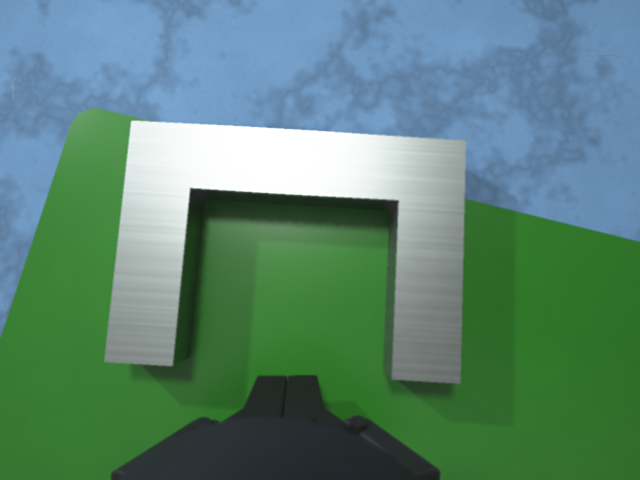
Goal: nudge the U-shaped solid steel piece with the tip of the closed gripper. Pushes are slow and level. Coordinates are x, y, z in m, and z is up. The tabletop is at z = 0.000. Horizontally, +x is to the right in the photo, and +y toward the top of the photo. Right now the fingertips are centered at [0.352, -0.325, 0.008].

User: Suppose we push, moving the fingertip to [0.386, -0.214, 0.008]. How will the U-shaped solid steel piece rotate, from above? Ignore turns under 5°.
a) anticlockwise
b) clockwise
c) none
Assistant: a
